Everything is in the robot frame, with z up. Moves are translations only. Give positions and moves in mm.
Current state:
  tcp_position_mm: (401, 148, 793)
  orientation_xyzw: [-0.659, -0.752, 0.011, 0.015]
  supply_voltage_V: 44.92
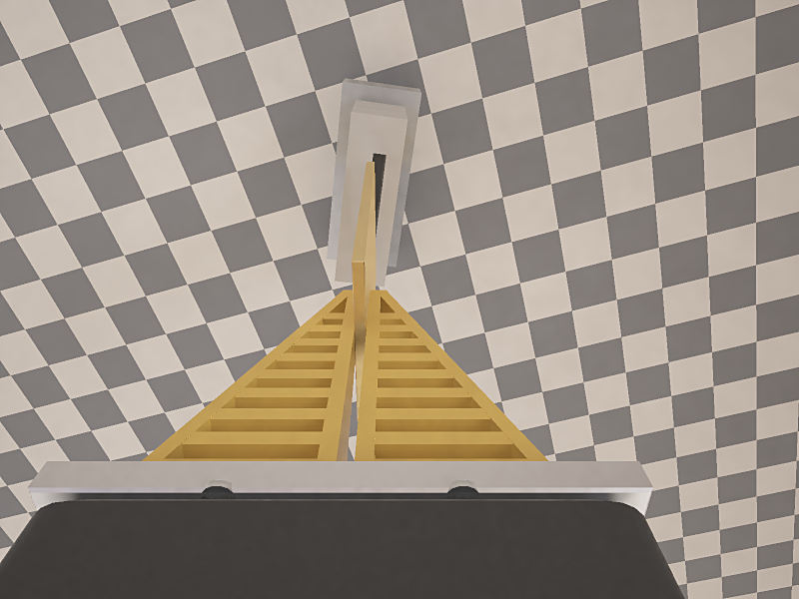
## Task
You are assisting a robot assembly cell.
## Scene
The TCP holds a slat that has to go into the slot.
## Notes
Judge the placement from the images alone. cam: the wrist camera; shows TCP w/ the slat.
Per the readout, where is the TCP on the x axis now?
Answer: 401
